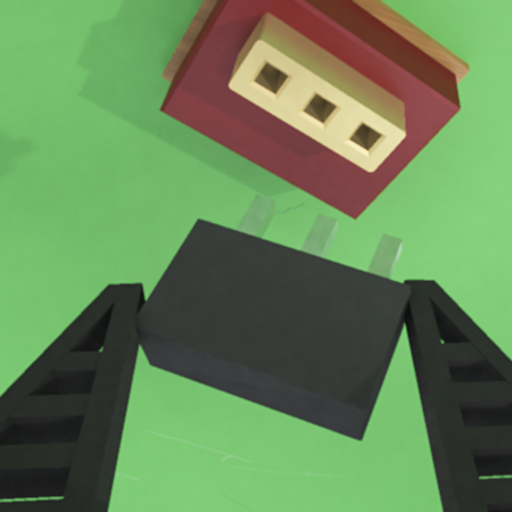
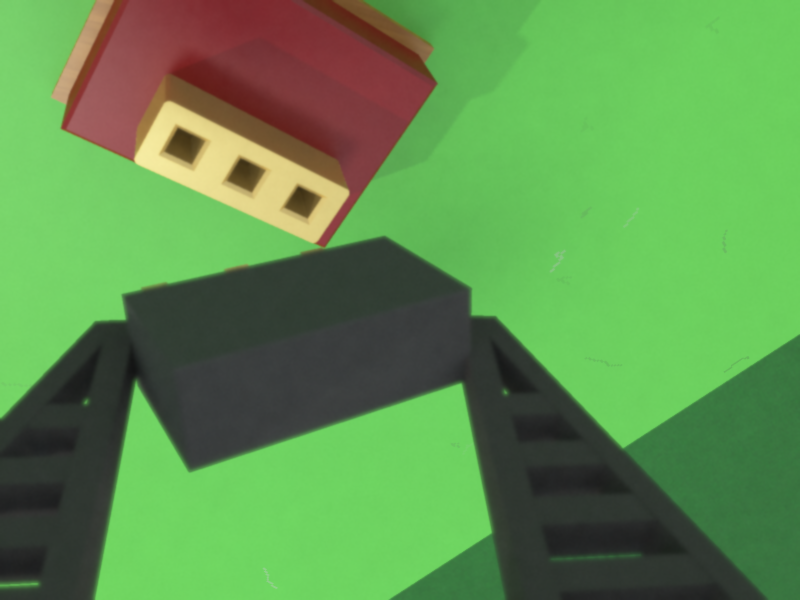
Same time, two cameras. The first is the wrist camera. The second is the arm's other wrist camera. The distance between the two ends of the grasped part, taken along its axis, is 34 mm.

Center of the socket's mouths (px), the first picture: [319, 111]
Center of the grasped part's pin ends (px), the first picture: [328, 222]
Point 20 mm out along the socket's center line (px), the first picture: [312, 167]
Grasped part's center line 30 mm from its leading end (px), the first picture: [257, 366]
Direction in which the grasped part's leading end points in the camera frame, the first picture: [0.34, -0.77, 0.53]
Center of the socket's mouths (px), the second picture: [246, 177]
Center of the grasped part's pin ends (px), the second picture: [236, 277]
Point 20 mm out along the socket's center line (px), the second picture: [255, 235]
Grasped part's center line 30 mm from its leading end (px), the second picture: [326, 363]
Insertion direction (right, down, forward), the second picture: [-0.21, -0.58, 0.78]
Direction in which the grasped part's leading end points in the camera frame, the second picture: [-0.51, -0.36, 0.78]
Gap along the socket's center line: 34 mm
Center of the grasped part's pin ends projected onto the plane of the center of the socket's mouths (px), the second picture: [224, 170]
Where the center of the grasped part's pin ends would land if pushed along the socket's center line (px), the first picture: [336, 118]
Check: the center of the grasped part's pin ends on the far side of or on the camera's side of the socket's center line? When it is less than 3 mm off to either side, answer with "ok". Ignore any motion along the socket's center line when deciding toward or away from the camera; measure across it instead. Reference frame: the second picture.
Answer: ok
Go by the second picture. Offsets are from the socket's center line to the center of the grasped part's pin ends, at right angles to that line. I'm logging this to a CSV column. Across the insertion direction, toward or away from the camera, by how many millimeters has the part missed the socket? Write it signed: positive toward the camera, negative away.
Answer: 2
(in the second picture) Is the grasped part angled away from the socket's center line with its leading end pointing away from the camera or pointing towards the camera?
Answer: Away
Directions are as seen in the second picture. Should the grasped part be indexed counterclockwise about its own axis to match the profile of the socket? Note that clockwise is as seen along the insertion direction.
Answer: No
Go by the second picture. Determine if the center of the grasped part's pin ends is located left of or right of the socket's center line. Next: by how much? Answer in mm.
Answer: Left, 4 mm
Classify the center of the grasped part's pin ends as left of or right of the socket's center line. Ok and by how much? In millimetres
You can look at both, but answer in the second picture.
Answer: Left, 4 mm
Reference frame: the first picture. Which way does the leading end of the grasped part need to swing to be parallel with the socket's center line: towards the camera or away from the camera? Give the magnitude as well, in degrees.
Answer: Away, 13°
